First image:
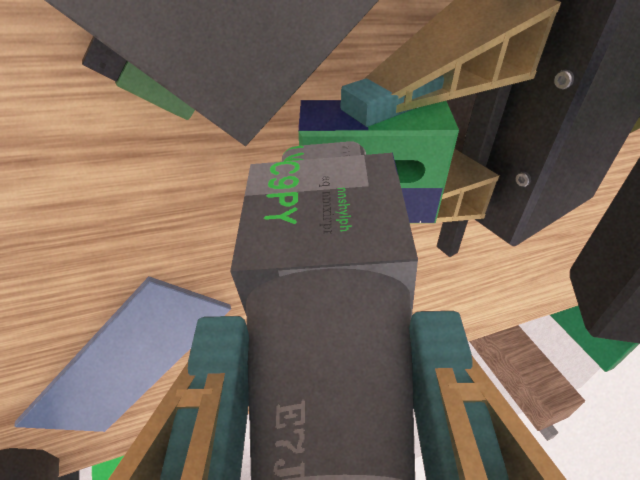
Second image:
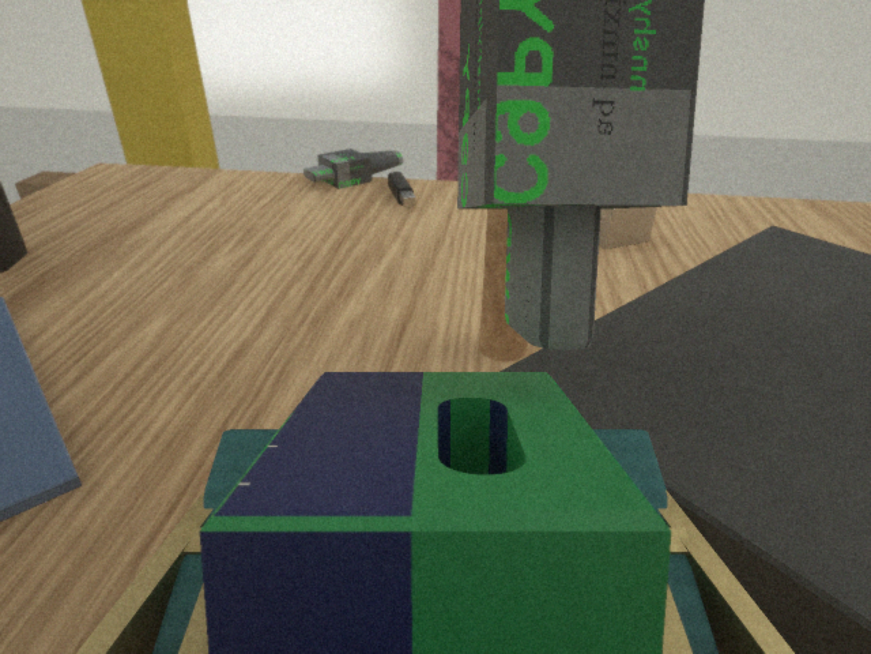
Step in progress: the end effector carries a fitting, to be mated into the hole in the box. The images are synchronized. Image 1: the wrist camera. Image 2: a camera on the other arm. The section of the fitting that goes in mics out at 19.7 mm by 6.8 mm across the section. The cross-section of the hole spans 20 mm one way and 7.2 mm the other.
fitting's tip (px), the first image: (323, 155)
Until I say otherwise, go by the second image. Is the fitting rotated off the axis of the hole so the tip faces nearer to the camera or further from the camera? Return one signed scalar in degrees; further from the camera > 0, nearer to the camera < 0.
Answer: 1
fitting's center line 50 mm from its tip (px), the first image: (328, 342)
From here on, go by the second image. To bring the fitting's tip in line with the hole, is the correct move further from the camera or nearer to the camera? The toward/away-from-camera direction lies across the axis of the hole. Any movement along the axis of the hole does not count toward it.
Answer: nearer
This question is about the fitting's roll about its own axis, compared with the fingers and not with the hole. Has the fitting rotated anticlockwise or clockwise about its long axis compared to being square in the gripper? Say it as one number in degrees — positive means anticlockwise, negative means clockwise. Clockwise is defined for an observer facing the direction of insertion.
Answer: 3
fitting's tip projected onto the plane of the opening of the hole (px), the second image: (542, 382)
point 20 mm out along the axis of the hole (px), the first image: (395, 224)
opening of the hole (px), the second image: (476, 429)
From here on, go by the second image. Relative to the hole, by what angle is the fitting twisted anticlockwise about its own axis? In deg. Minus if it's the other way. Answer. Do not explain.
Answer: 5
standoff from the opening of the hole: 6 mm
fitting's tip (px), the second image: (544, 332)
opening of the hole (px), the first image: (386, 171)
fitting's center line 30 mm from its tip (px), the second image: (555, 61)
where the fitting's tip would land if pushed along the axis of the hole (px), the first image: (323, 141)
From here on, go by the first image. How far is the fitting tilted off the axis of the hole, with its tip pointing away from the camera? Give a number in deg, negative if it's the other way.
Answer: 0
